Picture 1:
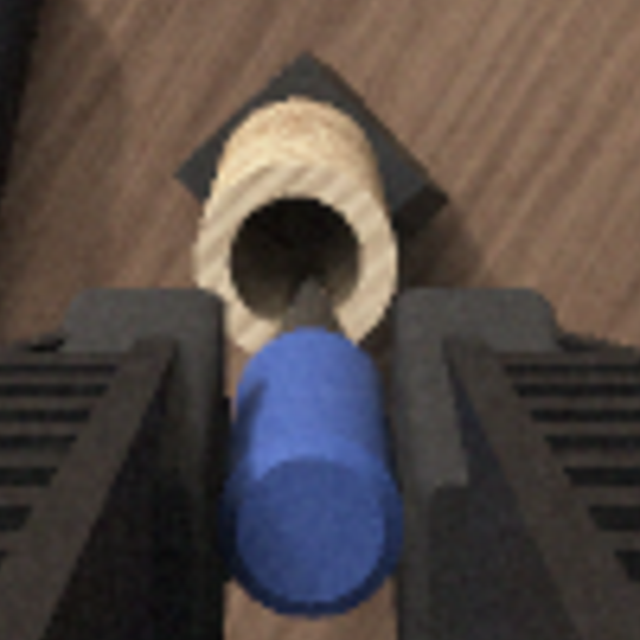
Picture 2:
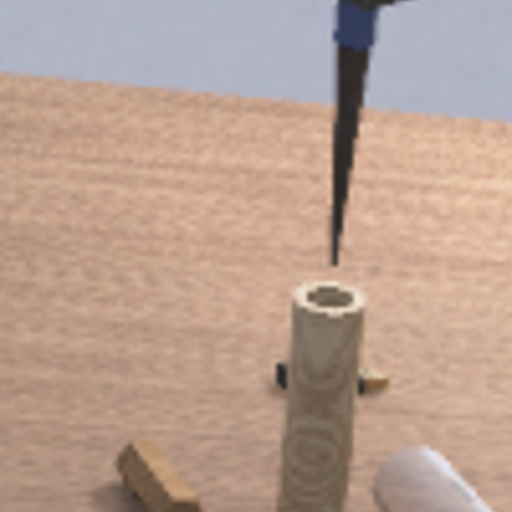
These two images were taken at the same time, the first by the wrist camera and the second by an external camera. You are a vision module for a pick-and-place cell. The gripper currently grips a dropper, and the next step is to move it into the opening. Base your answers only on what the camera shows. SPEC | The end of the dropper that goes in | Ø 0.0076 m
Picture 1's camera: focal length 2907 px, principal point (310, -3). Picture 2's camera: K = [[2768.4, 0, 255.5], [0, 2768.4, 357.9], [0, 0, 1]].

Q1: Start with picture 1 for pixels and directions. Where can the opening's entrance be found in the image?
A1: (295, 262)

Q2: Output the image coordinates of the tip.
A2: (311, 288)

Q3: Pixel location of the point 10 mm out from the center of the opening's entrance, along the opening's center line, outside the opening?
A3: (295, 279)

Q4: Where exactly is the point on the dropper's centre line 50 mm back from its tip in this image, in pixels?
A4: (310, 397)

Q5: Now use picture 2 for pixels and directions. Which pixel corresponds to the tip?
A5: (333, 265)

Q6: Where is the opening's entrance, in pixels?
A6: (330, 297)

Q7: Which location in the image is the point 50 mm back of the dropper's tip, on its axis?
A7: (353, 51)

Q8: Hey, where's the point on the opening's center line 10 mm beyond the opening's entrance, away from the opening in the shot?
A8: (333, 256)

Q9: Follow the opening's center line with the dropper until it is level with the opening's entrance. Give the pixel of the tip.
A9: (330, 300)

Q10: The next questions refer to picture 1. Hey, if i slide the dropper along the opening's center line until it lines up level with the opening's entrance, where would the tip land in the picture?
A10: (311, 273)

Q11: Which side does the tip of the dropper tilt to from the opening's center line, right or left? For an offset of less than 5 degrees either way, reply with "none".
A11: none

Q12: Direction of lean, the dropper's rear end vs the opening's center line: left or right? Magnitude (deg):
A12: 0 degrees

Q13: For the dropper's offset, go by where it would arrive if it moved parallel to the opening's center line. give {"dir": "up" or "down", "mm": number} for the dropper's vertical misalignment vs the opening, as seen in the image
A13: {"dir": "down", "mm": 0.9}

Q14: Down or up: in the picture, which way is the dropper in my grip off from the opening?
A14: down

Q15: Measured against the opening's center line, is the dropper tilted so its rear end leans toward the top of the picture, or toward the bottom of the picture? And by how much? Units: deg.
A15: up, 1 degree
